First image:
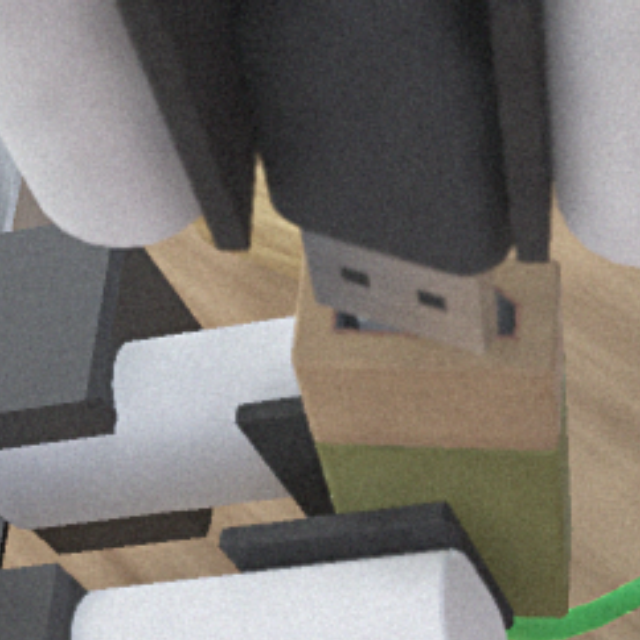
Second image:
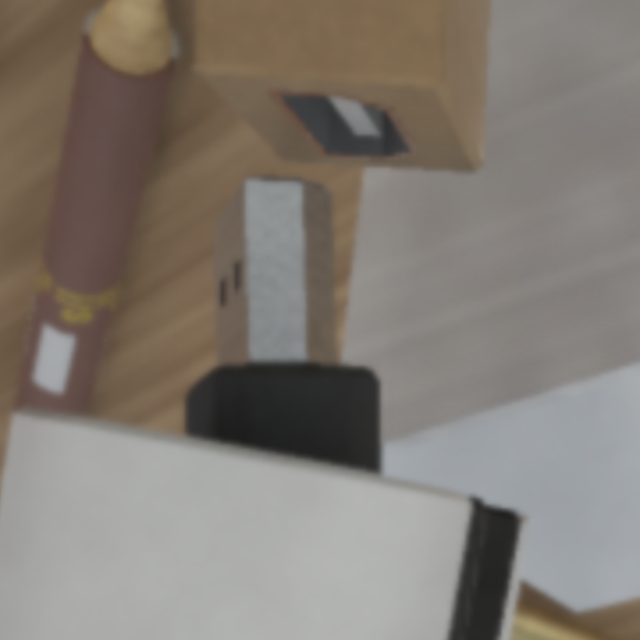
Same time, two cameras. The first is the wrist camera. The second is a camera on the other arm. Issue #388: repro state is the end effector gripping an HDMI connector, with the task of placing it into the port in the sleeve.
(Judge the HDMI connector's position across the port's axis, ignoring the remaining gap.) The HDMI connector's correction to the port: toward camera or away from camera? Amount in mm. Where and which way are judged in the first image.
Away from camera, 3.7 mm.
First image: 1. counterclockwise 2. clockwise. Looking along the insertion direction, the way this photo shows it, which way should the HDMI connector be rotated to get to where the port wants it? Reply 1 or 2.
1
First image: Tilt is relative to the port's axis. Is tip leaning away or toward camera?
toward
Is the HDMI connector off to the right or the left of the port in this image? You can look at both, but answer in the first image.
The left
